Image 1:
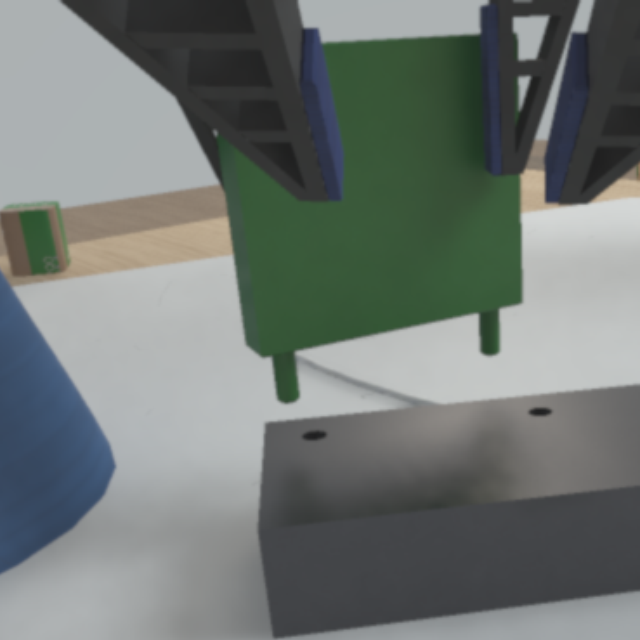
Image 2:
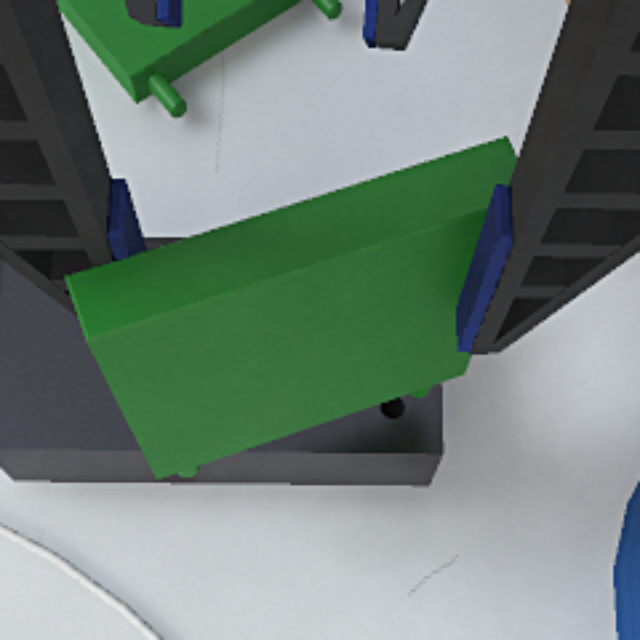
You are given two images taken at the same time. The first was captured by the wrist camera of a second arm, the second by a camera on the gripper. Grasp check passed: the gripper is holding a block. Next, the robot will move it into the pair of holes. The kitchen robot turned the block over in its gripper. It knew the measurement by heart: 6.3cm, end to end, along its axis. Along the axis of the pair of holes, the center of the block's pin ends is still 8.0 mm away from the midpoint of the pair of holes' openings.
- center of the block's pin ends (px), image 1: (394, 375)
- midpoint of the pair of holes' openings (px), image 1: (429, 423)
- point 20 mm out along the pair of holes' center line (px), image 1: (423, 326)
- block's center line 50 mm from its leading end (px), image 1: (375, 117)
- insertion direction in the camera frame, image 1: [0.05, 0.92, 0.38]
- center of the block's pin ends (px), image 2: (304, 426)
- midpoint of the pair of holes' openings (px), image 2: (276, 405)
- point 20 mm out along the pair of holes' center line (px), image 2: (272, 361)
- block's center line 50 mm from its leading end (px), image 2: (303, 290)
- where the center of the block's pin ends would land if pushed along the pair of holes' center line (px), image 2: (304, 441)
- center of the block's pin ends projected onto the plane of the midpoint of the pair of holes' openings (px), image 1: (397, 412)

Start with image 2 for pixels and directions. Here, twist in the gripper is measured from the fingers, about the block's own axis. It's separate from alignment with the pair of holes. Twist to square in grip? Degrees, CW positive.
+21°

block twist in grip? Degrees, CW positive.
-21°

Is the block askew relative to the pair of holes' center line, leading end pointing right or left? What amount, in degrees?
0 degrees

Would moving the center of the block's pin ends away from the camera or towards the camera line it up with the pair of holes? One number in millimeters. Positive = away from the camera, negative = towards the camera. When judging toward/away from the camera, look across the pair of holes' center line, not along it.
8

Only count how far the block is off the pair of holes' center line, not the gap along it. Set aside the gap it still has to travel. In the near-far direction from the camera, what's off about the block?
It's too near the camera.

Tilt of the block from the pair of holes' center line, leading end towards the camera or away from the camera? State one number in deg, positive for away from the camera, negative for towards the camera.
0

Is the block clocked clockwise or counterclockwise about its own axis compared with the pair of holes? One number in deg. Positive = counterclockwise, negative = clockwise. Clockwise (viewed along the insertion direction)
21

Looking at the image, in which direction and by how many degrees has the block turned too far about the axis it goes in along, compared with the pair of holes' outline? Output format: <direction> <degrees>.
counterclockwise 21
